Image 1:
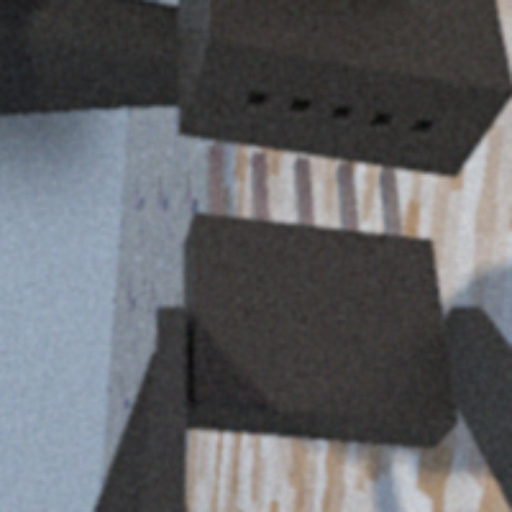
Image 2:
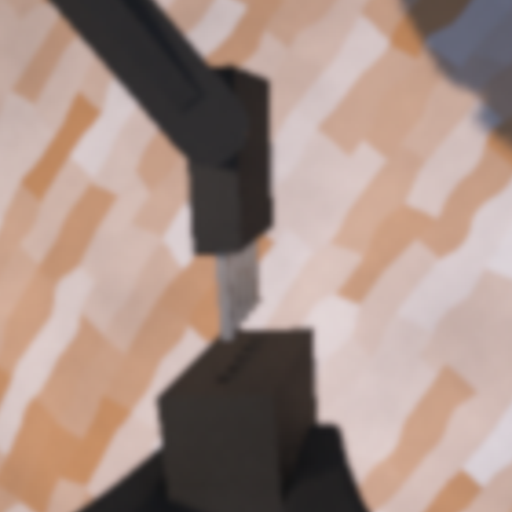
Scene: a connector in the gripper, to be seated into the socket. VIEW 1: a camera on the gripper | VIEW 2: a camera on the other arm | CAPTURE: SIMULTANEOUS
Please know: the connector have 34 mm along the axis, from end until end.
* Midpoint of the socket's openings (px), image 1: (342, 114)
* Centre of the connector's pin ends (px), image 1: (301, 161)
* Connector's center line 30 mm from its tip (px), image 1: (318, 393)
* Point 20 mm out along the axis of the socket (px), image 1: (356, 254)
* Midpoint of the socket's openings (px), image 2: (244, 357)
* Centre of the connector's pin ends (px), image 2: (242, 319)
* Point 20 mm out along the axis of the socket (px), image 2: (235, 221)
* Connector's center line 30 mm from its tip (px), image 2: (232, 101)
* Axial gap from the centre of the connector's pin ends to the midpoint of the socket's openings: 7 mm
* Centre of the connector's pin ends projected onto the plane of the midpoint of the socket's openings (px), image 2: (246, 367)
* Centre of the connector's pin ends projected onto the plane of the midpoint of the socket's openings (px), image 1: (298, 116)
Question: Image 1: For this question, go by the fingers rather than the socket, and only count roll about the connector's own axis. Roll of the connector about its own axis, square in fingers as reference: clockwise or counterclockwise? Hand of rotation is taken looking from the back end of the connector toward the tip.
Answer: Clockwise
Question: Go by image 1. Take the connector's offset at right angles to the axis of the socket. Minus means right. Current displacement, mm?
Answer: 5 mm
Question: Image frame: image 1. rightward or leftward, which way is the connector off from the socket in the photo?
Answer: leftward
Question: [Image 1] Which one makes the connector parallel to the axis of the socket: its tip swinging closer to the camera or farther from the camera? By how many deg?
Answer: 0°
